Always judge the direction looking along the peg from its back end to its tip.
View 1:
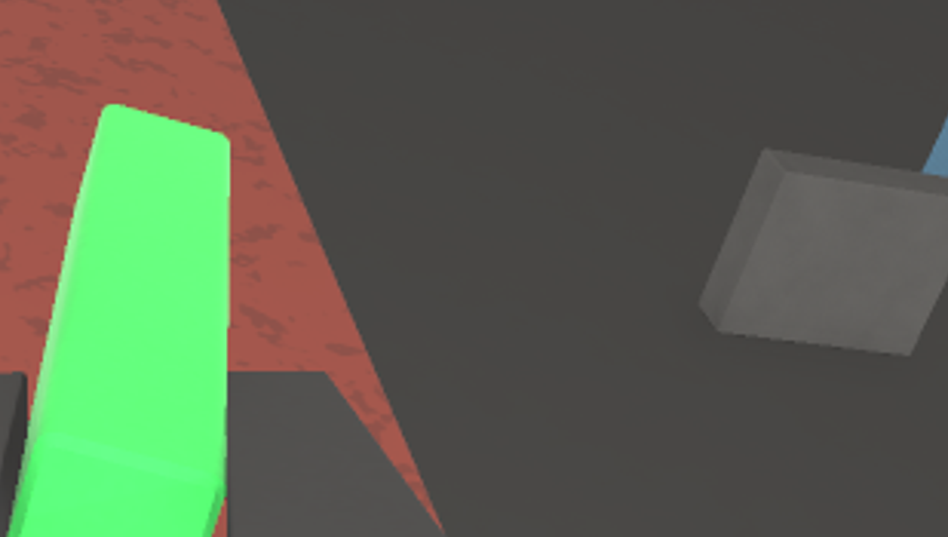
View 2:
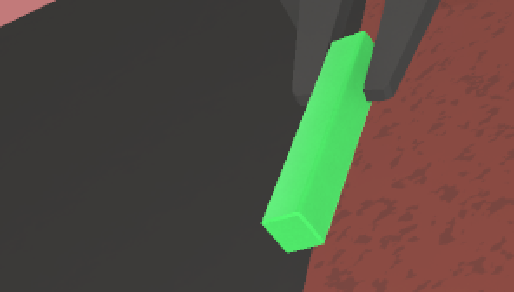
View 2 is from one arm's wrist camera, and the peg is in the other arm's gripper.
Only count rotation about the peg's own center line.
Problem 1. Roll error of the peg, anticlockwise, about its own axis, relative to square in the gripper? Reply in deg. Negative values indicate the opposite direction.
-16
